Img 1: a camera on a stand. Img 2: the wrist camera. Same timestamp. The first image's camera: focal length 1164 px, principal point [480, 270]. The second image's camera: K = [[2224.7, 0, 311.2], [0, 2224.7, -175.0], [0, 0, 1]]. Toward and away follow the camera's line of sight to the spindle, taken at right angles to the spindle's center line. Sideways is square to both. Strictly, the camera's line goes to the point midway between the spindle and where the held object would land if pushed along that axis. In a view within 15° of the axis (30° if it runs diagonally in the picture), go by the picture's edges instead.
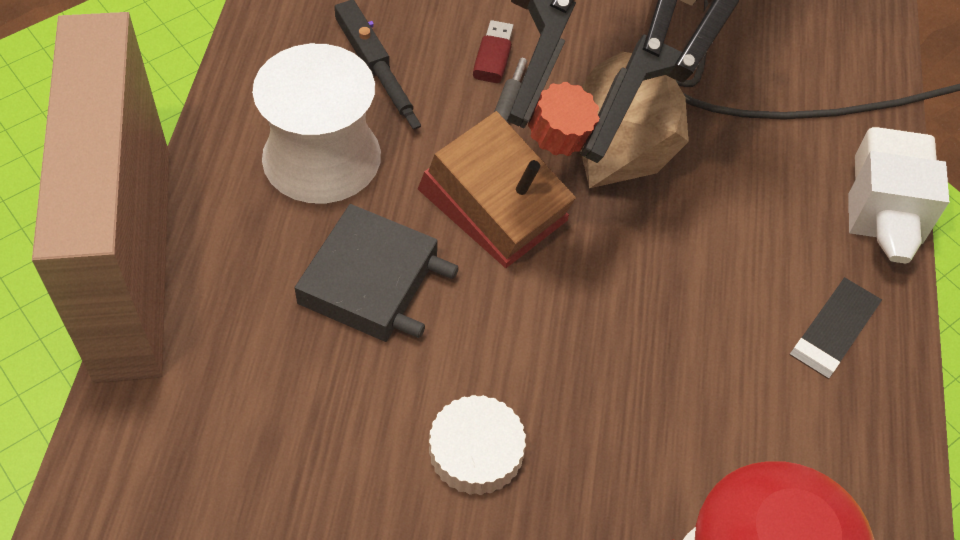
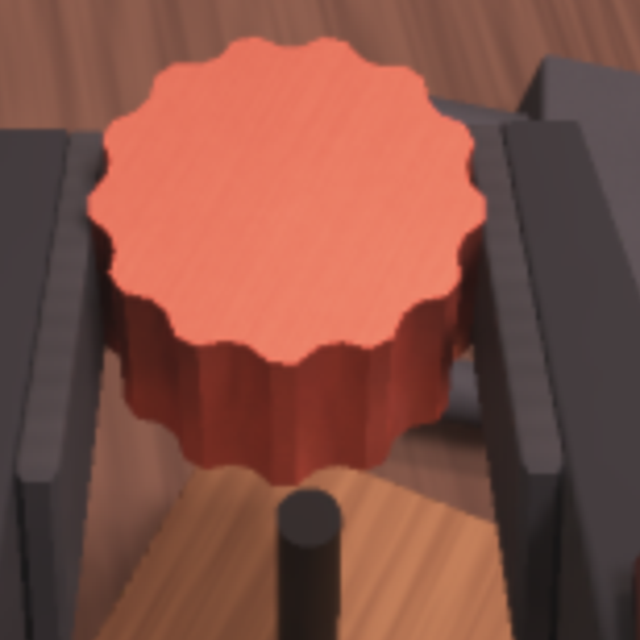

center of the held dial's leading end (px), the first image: [557, 129]
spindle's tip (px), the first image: [534, 165]
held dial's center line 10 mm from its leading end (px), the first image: [565, 115]
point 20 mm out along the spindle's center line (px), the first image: [546, 142]
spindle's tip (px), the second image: [308, 516]
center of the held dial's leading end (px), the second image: [287, 318]
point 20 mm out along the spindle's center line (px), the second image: [309, 359]
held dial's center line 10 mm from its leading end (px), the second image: [287, 232]
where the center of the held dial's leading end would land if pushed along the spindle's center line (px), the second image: [288, 546]
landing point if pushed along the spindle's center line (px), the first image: [539, 162]
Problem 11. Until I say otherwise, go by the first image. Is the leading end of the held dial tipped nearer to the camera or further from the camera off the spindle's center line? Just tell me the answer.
nearer
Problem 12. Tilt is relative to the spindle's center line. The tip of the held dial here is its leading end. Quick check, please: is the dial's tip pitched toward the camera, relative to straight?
Yes
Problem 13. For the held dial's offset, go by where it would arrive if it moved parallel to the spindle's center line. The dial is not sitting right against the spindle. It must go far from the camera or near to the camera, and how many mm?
Near to the camera, by 3 mm.
